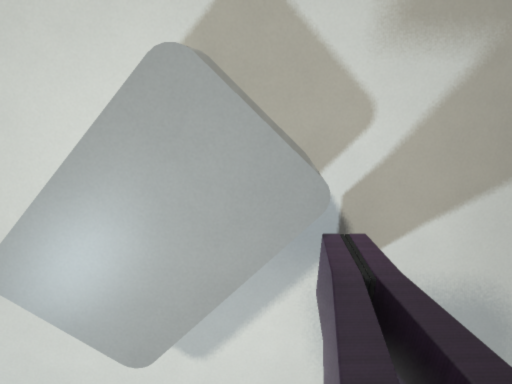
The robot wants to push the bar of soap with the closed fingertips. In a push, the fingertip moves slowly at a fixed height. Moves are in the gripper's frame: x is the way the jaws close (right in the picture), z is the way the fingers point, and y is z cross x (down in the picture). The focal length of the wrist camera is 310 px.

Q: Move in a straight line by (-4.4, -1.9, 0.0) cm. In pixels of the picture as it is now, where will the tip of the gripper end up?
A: (187, 207)

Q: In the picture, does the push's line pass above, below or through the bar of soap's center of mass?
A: Above it

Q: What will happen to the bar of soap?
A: It slides, and turns counterclockwise by about 30° (seen from above).
